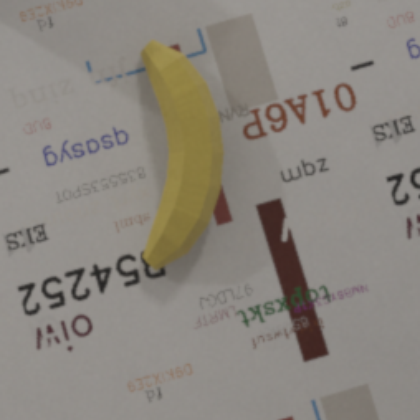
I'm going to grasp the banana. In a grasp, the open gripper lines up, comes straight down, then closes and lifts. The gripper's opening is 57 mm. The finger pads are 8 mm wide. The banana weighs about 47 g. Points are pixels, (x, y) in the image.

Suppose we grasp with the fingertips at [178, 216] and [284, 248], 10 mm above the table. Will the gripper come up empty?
Yes.
